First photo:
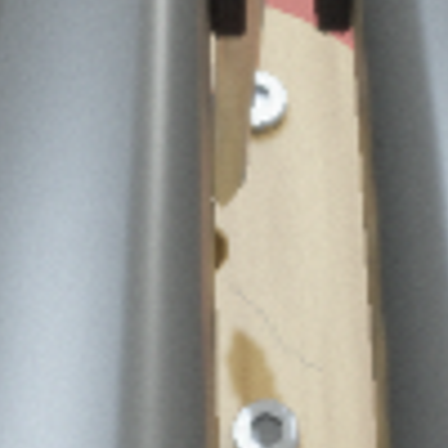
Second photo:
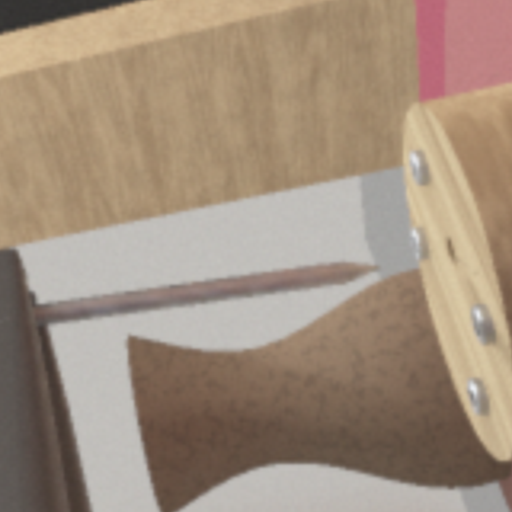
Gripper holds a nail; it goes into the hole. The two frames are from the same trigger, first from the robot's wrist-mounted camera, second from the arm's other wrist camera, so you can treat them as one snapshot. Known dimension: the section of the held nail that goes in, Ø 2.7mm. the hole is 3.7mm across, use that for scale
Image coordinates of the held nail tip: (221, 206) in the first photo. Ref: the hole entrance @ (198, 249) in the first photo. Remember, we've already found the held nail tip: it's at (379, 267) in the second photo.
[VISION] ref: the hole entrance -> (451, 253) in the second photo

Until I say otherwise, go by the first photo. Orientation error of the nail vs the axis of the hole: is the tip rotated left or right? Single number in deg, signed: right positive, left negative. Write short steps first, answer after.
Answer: Tip at (221, 206)
10 mm back along its center line: (229, 128)
If it were straight, that would be at (216, 128)
The difference has a component of 13.7 px right
At about 16.06 px/mm, that's 13.7 / 16.06 = 0.9 mm
Its rear end leans asin(0.9 / 10) = 5° that way, so its tip points left
Answer: -5
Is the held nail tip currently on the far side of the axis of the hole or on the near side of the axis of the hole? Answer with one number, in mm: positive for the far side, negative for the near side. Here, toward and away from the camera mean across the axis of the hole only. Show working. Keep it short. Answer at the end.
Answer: The first photo: tip at (221, 206), hole at (198, 249)
The second photo: tip at (379, 267), hole at (451, 253)
Let g be the gap along the axis, d the offset away from the first photo's camera, and s the offset to the right in the first photo
s ≈ 1.8 mm
In the first photo it looks 2.5 mm out along the axis: 0.45 g + 0.89 d - 0.01 s = 2.5
In the second photo it looks 8.1 mm out along the axis: 0.98 g + 0.12 d - 0.14 s = 8.1
Solving: g = 8.7 mm, d = -1.6 mm
Answer: -1.6
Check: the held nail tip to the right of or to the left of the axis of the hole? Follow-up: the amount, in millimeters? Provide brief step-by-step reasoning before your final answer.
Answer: Tip at (221, 206), hole at (198, 249)
Gap along the axis ≈ 8.7 mm
Pushed straight in, it lands at (226, 268)
Its miss has a component of 26.1 px right
Scale that way ≈ 14.85 px/mm
Offset = 26.1 / 14.85 = 1.8 mm
Answer: 1.8 mm right
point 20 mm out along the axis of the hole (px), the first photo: (185, 97)
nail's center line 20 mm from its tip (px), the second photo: (210, 291)
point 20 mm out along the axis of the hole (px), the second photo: (281, 285)
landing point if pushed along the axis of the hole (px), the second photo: (455, 253)
